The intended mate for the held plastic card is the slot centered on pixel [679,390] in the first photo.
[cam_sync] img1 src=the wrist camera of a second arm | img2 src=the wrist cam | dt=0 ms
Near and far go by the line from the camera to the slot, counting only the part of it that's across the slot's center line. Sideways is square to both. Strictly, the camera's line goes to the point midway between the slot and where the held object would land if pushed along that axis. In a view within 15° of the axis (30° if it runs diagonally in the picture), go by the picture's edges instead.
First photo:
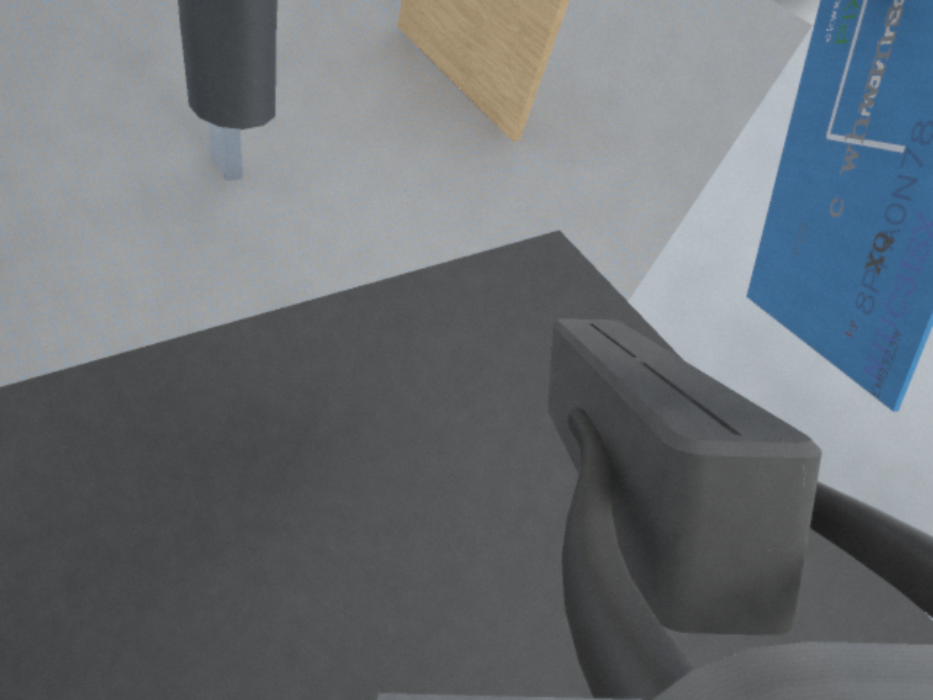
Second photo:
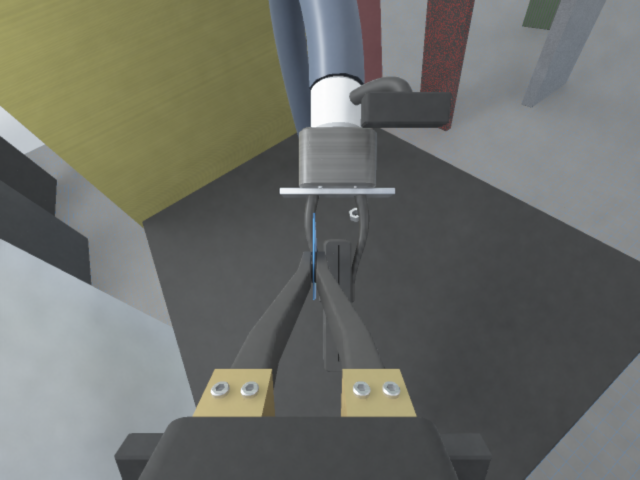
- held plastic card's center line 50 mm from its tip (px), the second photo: [314, 261]
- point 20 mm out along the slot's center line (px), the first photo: [689, 300]
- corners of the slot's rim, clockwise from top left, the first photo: [639, 362], [645, 362], [740, 433], [731, 433]

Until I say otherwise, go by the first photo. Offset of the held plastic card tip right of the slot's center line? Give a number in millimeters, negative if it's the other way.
23
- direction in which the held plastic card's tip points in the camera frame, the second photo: [0.00, 0.20, 0.98]
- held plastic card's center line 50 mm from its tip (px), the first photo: [889, 74]
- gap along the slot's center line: 13 mm
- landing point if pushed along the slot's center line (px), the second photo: [315, 266]

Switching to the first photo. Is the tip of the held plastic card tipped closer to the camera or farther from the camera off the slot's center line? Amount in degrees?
farther, 12°

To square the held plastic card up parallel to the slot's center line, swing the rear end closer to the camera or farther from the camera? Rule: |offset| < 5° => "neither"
farther
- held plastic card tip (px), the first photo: [806, 343]
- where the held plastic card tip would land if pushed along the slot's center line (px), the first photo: [797, 402]
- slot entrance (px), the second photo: [338, 272]
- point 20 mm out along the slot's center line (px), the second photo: [340, 276]
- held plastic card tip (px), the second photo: [315, 268]

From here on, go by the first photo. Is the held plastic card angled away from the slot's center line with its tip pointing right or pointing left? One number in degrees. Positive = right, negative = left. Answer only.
-6

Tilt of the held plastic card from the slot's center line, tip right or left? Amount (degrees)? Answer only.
left, 6°

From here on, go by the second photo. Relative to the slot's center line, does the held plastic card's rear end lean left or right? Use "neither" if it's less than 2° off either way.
neither
